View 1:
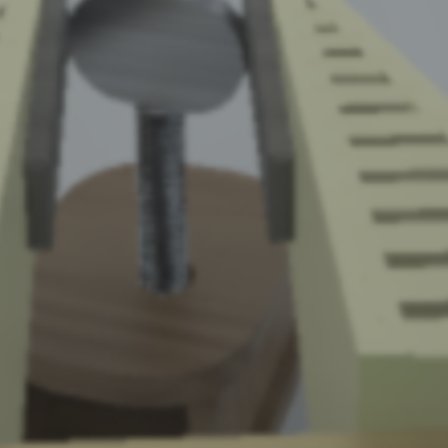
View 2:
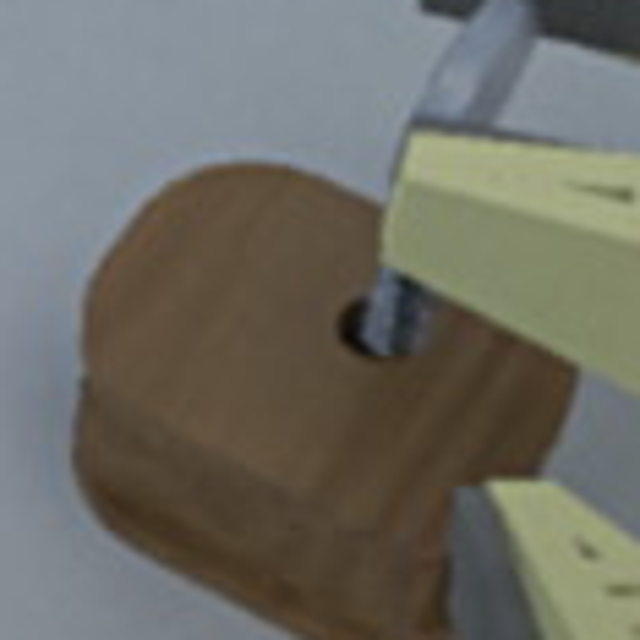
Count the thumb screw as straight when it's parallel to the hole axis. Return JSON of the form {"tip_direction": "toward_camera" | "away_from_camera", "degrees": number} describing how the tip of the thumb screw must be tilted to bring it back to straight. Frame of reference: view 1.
{"tip_direction": "toward_camera", "degrees": 3}
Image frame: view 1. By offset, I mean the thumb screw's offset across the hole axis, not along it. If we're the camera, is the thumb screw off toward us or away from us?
toward us
